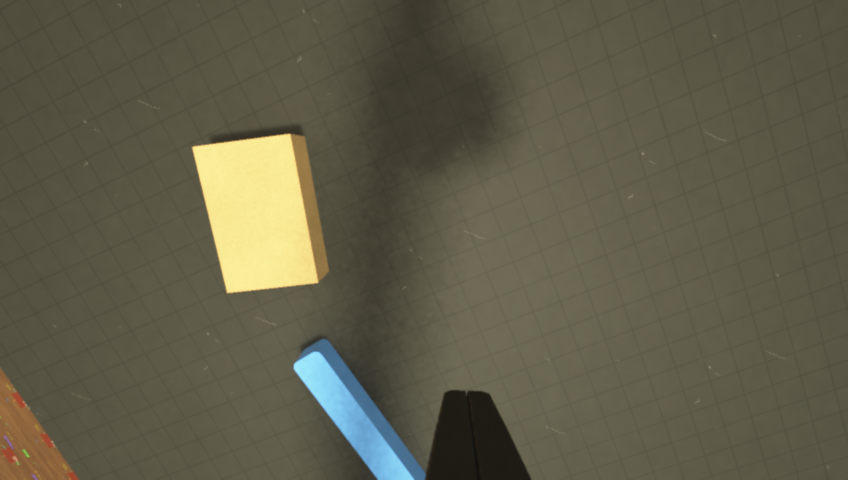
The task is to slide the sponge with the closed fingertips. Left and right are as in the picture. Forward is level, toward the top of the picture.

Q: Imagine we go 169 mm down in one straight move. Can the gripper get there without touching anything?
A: Yes
